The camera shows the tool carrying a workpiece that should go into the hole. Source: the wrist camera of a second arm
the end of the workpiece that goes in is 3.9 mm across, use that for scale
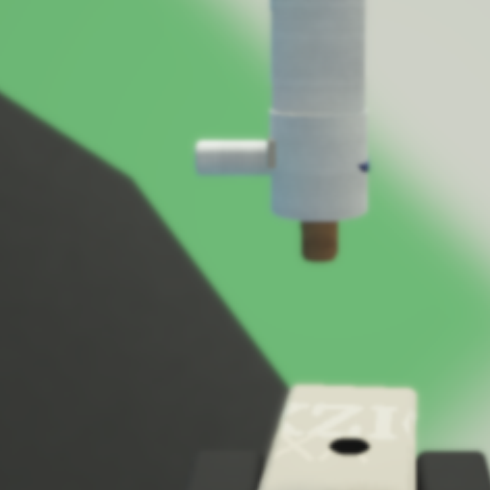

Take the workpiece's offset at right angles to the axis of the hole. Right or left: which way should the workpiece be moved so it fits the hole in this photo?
right
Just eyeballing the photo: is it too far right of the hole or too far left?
It's too far left.
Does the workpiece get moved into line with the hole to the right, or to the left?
right
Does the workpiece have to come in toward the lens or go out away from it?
out
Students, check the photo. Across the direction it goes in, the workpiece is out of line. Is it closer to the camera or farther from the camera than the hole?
Closer
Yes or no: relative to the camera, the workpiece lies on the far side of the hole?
No
